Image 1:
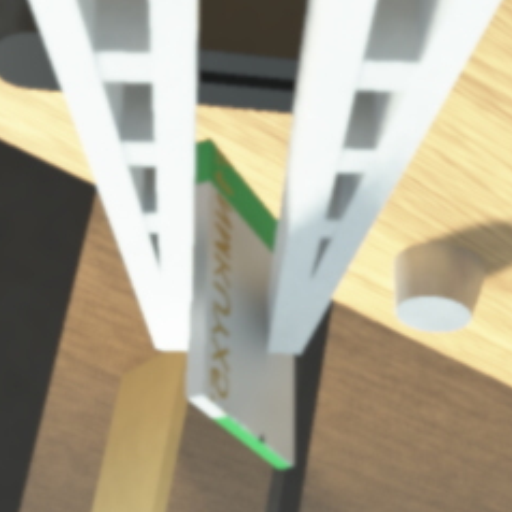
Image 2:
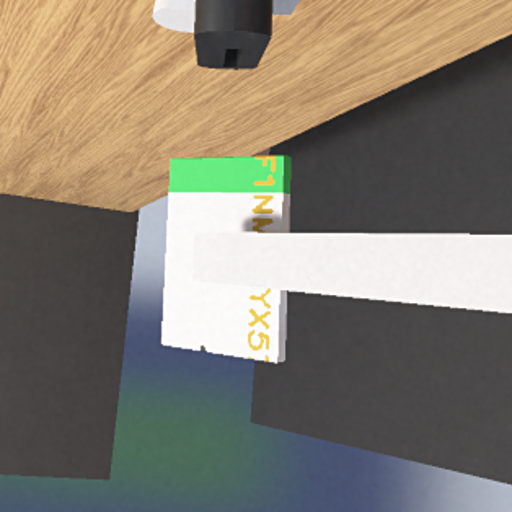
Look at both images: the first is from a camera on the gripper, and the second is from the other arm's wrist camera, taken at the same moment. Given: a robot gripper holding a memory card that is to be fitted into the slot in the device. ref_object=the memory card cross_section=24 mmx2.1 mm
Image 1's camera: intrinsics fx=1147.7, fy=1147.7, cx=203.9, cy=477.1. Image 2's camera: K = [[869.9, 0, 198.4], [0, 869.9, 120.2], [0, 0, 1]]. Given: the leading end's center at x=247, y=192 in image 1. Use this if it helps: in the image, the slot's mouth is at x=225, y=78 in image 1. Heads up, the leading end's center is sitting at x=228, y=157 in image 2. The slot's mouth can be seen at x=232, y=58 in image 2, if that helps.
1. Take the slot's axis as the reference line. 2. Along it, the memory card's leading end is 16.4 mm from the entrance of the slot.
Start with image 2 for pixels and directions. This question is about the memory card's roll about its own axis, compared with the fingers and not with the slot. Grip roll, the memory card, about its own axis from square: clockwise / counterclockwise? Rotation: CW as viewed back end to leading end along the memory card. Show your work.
Across its leading end, its midline runs from x=174, y=158 to x=287, y=155
Square in the fingers, that would run from x=158, y=155 to x=299, y=159
So it's rolled about 28° counterclockwise
Answer: Counterclockwise
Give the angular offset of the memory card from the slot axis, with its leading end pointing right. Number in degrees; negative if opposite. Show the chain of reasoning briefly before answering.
Leading end at x=228, y=157
30 mm back along its center line: x=220, y=340
If it were straight, that would be at x=221, y=338
The difference has a component of 0.4 px left
At about 6.07 px/mm, that's 0.4 / 6.07 = 0.1 mm
Its back end leans asin(0.1 / 30) = 0° that way
Answer: 0
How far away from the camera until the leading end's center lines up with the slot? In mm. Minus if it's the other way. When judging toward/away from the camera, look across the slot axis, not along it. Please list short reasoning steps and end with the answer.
Image 2: leading end at x=228, y=157, slot at x=232, y=58
Image 1: leading end at x=247, y=192, slot at x=225, y=78
Let g be the gap along the axis, d the offset away from image 2's camera, and s the offset to the right in image 2
s ≈ 0.0 mm
In image 2 it looks 16.5 mm out along the axis: 0.99 g + 0.12 d = 16.5
In image 1 it looks 1.8 mm across the axis (right is positive): 0.97 d + 0.25 s = 1.8
Solving: g = 16.4 mm, d = 1.9 mm
Answer: -1.9
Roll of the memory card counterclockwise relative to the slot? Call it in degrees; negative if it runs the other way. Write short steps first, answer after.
Across its leading end, its midline runs from x=174, y=158 to x=287, y=155
Matched to the slot, that would run from x=226, y=163 to x=230, y=150
So it's rolled about 51° clockwise
Answer: -51
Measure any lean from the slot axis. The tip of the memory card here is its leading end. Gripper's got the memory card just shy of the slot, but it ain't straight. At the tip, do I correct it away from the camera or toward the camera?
Toward
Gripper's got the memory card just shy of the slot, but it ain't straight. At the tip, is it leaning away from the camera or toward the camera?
Away
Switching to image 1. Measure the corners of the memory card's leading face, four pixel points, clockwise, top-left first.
x=194, y=140, x=211, y=136, x=293, y=237, x=278, y=240
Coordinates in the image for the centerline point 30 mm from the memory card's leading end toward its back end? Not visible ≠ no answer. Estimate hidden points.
x=243, y=418
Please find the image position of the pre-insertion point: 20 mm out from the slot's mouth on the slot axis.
x=234, y=216
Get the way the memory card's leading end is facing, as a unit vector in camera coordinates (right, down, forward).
[0.03, -0.94, 0.33]
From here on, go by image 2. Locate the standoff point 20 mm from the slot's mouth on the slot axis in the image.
x=227, y=178
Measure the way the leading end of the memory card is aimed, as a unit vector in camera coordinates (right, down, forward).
[0.04, -0.99, 0.13]
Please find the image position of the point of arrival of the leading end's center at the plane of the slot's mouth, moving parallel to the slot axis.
x=231, y=60
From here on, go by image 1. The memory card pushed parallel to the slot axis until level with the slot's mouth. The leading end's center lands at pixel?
x=239, y=80
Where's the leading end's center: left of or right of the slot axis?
Right
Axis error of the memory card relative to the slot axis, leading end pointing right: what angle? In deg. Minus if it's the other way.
4
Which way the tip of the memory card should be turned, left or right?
It should be turned to the left.
